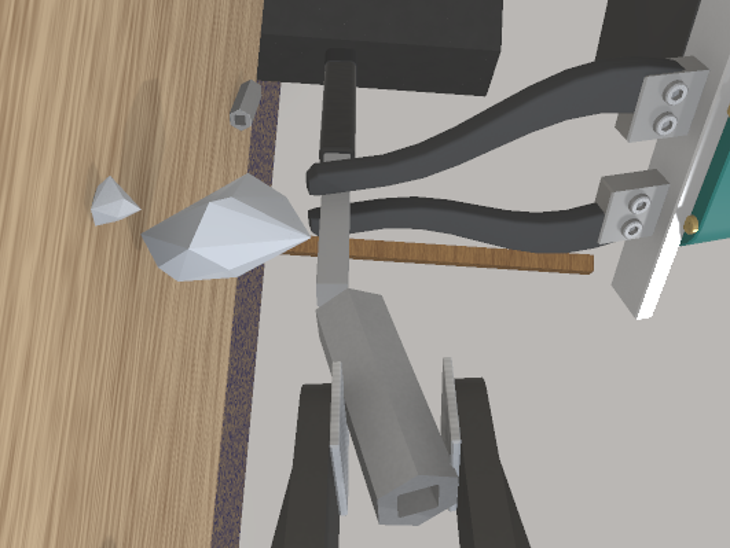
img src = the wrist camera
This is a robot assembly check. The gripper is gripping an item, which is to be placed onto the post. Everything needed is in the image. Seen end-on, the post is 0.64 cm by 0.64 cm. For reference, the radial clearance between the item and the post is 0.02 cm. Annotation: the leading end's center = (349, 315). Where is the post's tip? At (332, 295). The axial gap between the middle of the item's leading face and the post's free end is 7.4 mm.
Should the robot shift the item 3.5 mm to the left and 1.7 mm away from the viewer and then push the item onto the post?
No. Swing the item's rear end 15° to the left, pivoting on its leading end. Turn it 3° clockwise, as seen from its rear end. Then make that move, and guide it straight on.
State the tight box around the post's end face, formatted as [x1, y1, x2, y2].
[315, 283, 348, 306]
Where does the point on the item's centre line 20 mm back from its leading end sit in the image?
(378, 392)
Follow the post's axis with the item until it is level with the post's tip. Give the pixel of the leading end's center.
(350, 289)
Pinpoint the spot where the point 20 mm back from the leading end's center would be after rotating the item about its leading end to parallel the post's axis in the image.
(348, 395)
